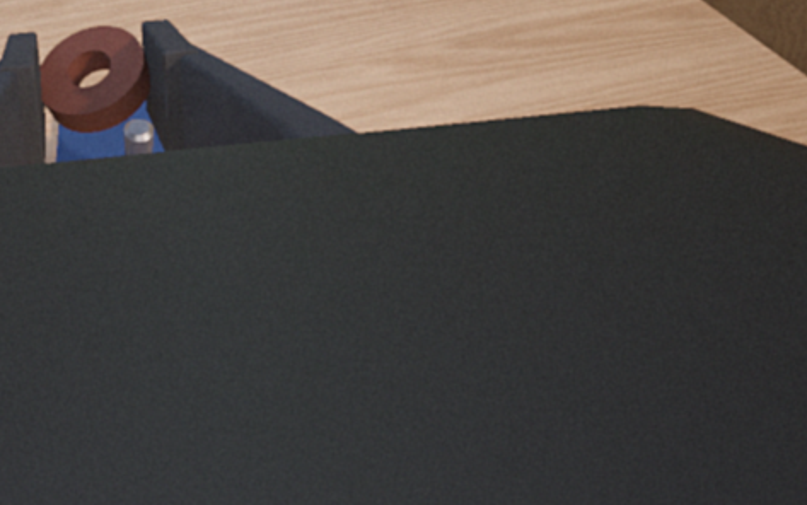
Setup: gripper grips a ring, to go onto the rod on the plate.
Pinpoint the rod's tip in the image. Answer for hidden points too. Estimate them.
(138, 127)
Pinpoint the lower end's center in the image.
(99, 87)
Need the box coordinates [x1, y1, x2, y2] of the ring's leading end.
[48, 46, 152, 133]
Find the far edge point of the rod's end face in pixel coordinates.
(138, 119)
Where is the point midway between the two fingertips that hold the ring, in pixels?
(92, 72)
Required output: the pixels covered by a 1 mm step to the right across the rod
3.4
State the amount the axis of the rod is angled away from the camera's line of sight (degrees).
41°
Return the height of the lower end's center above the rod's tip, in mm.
18.8 mm
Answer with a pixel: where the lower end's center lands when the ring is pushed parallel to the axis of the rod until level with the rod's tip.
(101, 132)
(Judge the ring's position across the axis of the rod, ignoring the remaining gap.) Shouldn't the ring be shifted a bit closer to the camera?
No
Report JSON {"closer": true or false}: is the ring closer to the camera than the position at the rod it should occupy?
{"closer": true}
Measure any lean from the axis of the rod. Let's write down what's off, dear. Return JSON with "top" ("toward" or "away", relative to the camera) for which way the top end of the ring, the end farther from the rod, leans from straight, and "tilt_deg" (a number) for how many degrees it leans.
{"top": "toward", "tilt_deg": 5}
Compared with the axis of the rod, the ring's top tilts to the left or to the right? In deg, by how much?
left, 17°
